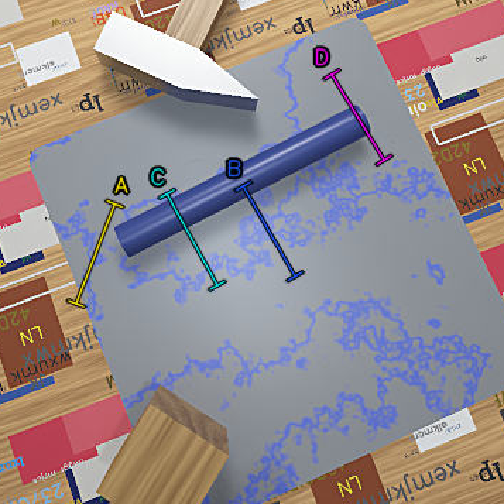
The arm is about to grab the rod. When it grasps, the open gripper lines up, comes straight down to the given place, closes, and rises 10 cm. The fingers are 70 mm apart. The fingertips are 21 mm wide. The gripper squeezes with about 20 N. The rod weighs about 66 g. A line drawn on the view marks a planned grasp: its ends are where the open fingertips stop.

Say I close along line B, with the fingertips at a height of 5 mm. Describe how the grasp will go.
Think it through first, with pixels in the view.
Open fingertips: (243, 186) and (295, 276)
Way in: a finger hits the rod at (228, 185).
Answer: A finger hits the rod on the way in.
